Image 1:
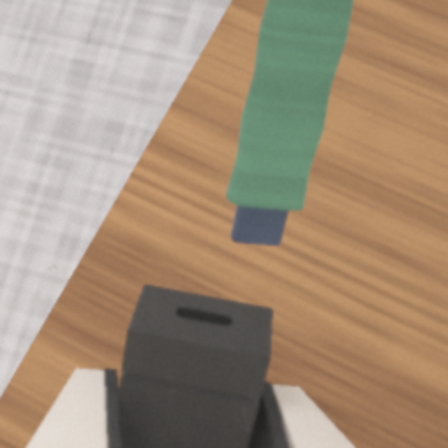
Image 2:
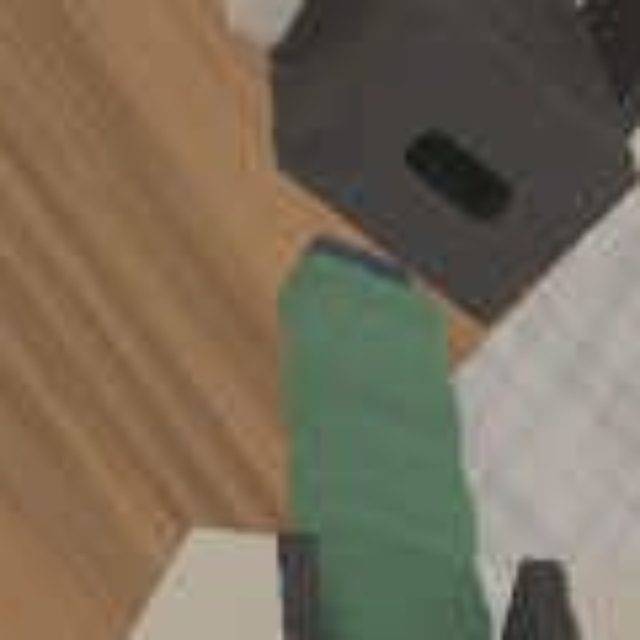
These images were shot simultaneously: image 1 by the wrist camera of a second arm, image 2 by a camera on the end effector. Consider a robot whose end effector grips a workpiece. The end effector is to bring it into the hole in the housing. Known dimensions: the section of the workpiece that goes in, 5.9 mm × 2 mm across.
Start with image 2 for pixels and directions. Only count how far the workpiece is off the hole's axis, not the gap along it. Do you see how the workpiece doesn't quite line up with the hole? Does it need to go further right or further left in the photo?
It needs to go further right.
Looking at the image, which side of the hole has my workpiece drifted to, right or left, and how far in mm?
Left, 6.1 mm
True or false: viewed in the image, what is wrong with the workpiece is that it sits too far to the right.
False
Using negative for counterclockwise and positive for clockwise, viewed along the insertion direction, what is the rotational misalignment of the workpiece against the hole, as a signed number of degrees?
-15°
